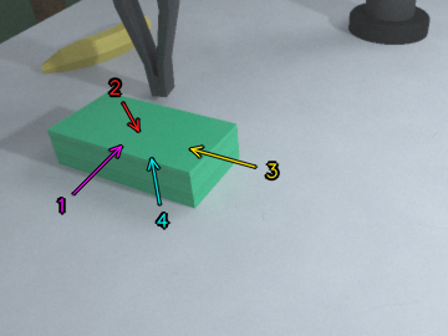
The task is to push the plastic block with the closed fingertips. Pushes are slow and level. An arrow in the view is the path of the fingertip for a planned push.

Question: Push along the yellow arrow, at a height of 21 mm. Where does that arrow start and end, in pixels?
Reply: From [255, 166] to [191, 149]

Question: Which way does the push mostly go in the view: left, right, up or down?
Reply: left

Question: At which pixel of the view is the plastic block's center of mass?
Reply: [146, 144]

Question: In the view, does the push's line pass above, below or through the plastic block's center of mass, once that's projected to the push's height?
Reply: Through it

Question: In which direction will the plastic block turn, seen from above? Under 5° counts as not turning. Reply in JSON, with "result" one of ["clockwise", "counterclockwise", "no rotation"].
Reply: {"result": "no rotation"}
